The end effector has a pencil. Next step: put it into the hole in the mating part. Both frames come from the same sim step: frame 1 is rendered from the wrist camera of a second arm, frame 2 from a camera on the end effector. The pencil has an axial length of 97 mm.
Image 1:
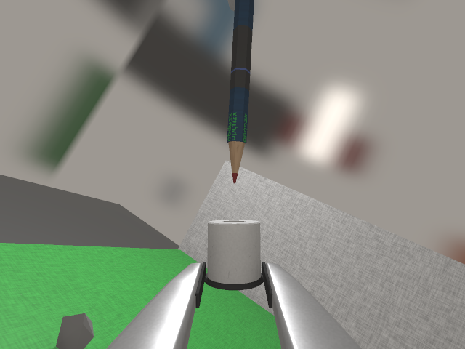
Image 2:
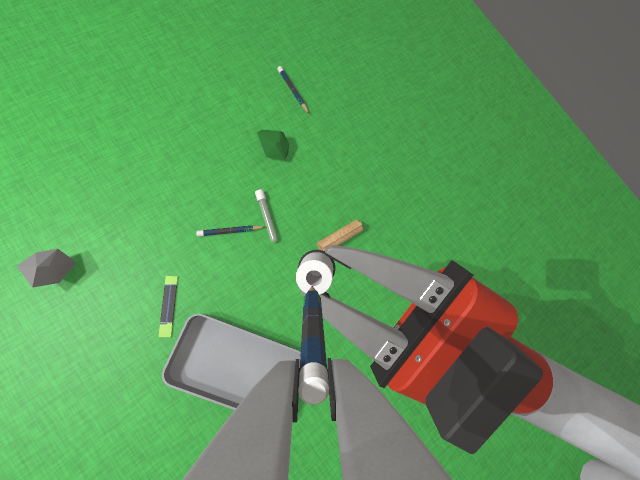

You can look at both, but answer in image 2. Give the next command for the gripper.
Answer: Swing the pencil's back end 5° to the left, pivoting on its leading end. Then slide it straight in.
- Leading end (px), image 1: (234, 183)
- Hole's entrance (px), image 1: (234, 221)
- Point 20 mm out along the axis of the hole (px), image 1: (233, 176)
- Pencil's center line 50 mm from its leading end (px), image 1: (240, 73)
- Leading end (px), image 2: (312, 286)
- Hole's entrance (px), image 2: (314, 278)
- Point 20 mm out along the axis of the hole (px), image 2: (311, 288)
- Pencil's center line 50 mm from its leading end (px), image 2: (312, 323)
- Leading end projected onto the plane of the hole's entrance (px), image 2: (314, 277)
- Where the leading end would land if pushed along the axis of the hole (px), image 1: (234, 221)
